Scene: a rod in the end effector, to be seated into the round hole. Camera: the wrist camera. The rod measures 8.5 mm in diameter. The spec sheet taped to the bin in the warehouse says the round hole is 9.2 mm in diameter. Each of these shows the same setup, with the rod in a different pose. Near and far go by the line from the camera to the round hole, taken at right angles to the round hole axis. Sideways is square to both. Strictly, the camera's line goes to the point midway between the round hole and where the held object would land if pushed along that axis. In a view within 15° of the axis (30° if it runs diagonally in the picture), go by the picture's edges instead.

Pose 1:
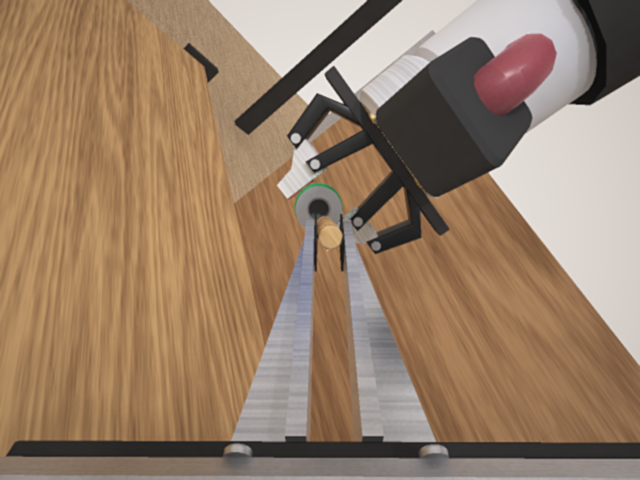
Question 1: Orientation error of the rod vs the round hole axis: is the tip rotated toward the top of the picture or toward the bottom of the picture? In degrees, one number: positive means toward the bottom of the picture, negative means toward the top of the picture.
-2

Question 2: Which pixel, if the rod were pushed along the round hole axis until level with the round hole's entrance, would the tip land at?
(324, 225)

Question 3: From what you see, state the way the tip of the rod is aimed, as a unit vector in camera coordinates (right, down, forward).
[-0.06, -0.17, 0.98]

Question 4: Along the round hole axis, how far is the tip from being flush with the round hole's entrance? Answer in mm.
Unclear from nearly end-on: about 0 to 10 mm. A side view would settle it.

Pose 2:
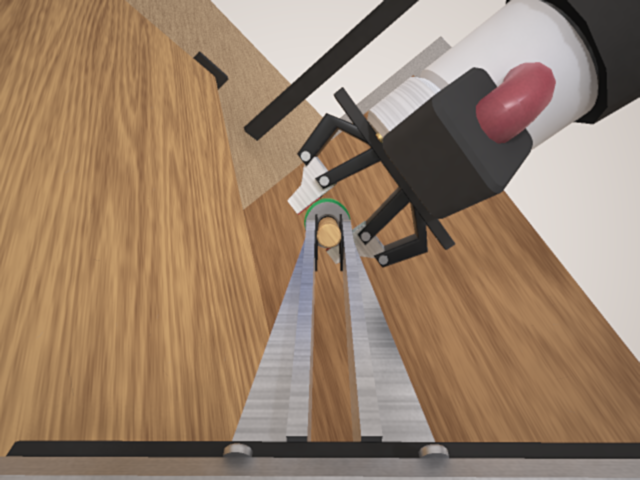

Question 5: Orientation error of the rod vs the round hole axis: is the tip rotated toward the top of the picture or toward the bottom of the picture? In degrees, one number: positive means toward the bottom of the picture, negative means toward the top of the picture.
0

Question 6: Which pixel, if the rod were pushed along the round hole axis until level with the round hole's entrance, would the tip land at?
(327, 225)

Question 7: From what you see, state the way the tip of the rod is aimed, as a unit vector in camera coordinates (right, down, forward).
[0.01, -0.14, 0.99]

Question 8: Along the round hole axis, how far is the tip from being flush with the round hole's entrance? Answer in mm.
Unclear from nearly end-on: about 0 to 15 mm. A side view would settle it.

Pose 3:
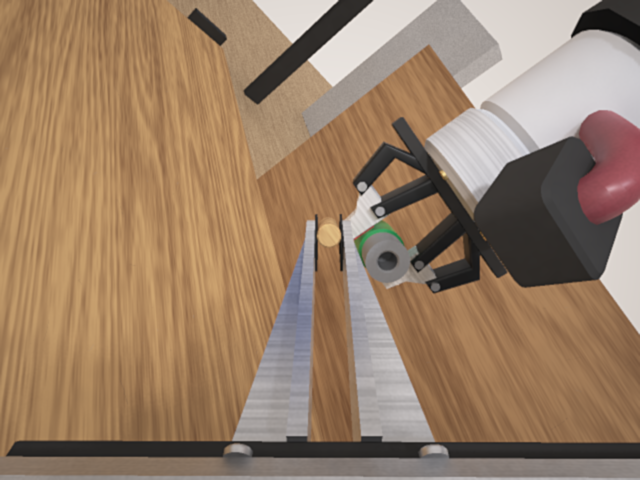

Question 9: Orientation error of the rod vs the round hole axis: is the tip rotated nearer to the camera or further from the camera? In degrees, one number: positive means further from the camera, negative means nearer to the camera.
+5

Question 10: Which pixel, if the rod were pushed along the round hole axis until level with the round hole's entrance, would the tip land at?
(327, 225)

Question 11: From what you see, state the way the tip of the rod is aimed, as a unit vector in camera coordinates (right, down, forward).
[0.01, -0.14, 0.99]

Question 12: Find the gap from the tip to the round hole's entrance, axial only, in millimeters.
3.0 mm

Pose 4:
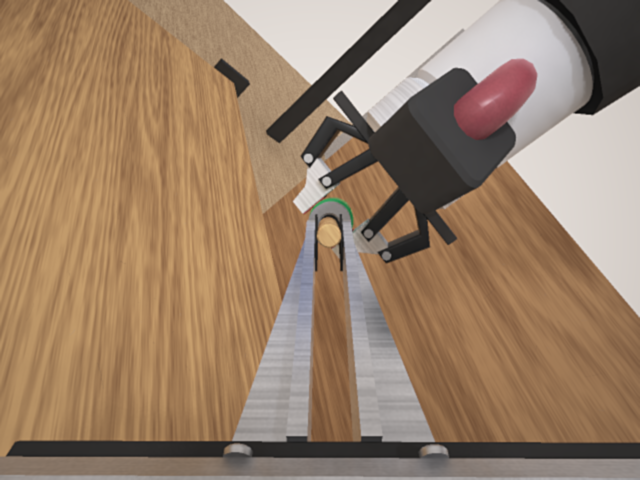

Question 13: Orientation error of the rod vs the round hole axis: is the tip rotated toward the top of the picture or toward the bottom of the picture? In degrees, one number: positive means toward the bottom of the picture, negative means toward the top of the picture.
0

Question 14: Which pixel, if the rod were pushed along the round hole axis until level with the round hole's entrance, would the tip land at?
(329, 224)

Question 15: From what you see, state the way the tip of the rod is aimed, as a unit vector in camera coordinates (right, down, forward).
[0.01, -0.14, 0.99]

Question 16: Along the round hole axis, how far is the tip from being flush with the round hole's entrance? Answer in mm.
Unclear from nearly end-on: about 5 to 23 mm. A side view would settle it.

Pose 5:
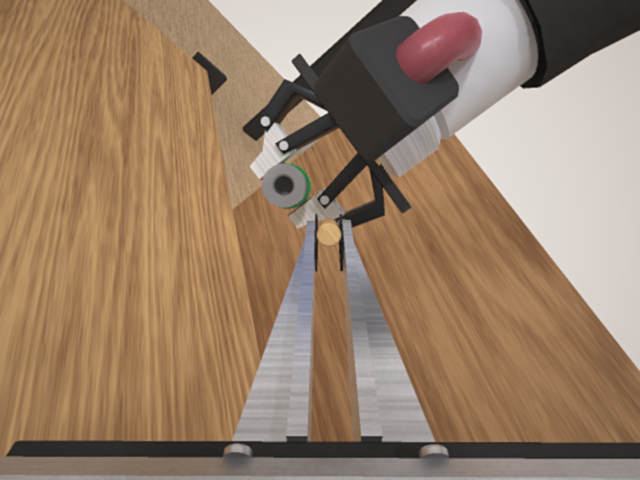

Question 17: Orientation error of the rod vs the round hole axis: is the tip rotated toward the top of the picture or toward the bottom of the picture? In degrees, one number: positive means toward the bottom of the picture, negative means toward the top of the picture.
+1

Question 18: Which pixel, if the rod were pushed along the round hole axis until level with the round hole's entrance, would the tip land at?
(328, 224)

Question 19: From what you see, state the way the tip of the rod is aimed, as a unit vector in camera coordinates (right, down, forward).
[0.02, -0.12, 0.99]

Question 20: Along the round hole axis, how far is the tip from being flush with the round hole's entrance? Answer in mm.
Unclear from nearly end-on: about 5 to 24 mm. A side view would settle it.

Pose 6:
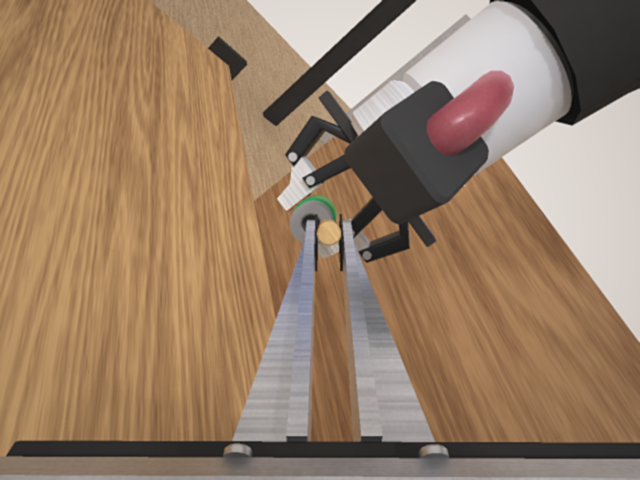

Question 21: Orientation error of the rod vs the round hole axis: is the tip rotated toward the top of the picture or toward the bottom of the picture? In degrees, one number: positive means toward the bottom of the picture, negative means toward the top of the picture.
+5

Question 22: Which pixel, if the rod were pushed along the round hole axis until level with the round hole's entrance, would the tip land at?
(329, 223)

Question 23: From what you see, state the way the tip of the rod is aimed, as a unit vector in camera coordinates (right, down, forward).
[0.01, -0.09, 1.00]

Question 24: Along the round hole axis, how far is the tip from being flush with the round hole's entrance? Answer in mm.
Unclear from nearly end-on: about 7 to 26 mm. A side view would settle it.

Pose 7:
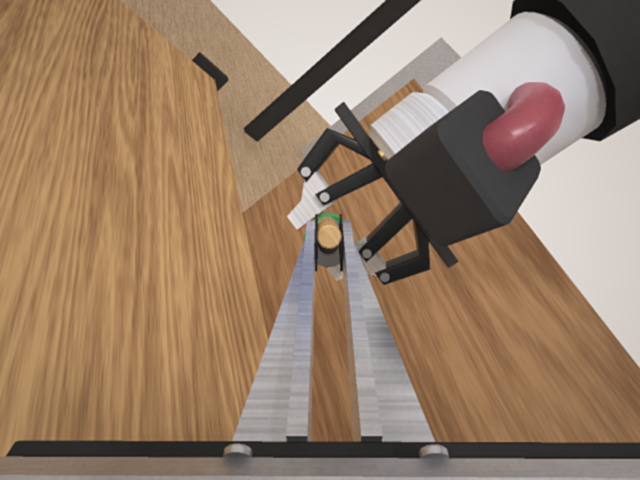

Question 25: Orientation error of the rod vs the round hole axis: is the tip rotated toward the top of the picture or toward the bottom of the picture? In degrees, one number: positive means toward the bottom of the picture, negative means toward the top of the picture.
-1

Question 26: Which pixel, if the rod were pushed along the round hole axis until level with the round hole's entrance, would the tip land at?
(327, 226)

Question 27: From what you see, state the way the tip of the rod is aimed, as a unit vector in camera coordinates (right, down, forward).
[0.00, -0.16, 0.99]

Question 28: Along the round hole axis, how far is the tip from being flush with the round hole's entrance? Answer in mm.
Unclear from nearly end-on: about 0 to 10 mm. A side view would settle it.

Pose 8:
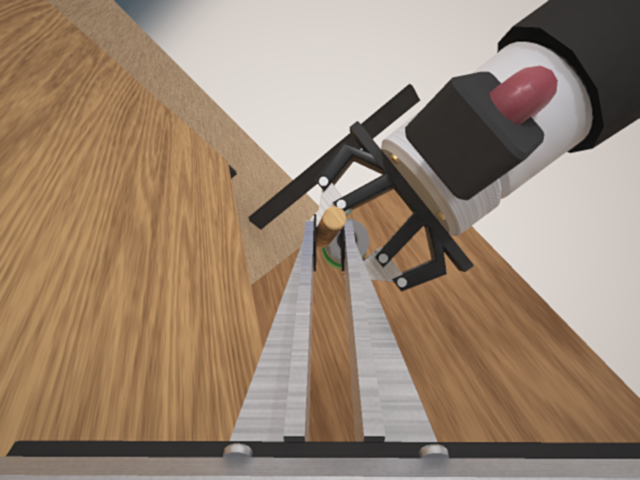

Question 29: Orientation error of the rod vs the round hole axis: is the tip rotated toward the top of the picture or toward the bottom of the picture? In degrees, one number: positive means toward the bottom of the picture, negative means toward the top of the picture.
+7

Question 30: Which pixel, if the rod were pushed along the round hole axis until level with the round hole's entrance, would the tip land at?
(321, 240)

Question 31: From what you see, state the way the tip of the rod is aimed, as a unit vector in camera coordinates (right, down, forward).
[-0.14, 0.23, 0.96]

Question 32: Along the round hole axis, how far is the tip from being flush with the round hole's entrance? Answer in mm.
Unclear from nearly end-on: about 0 to 17 mm. A side view would settle it.
